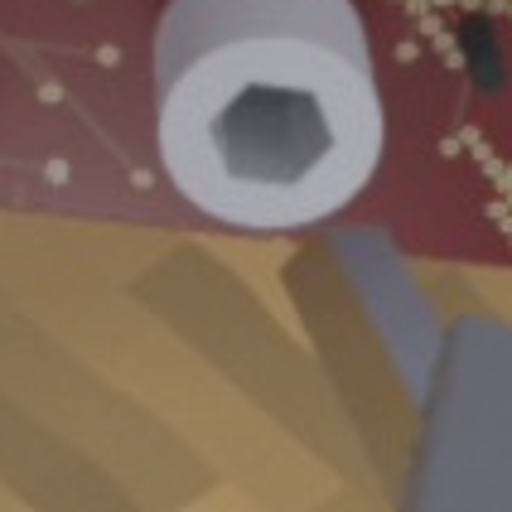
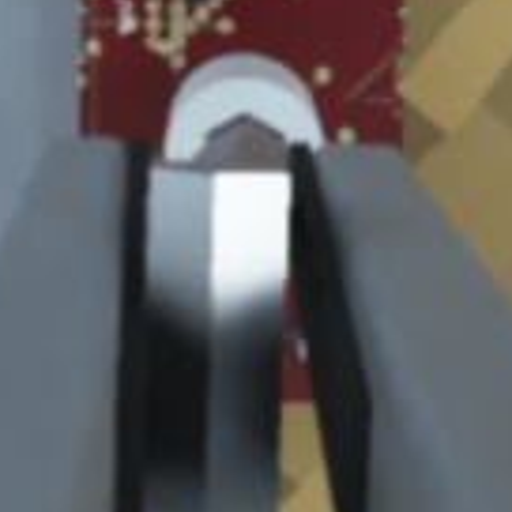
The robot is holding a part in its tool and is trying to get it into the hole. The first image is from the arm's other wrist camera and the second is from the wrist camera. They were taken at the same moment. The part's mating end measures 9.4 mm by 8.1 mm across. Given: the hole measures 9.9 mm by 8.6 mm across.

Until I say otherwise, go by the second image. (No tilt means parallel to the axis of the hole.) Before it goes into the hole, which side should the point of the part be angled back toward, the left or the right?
It should be angled back toward the left.

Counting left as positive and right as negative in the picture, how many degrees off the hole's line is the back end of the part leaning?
2°

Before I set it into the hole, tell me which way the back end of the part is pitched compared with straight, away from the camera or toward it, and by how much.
Toward the camera by 11°

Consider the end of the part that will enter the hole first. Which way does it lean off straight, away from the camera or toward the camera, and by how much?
Away from the camera, 11°

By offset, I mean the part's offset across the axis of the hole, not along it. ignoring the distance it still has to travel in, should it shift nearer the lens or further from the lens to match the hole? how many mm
further from the lens, 3.5 mm
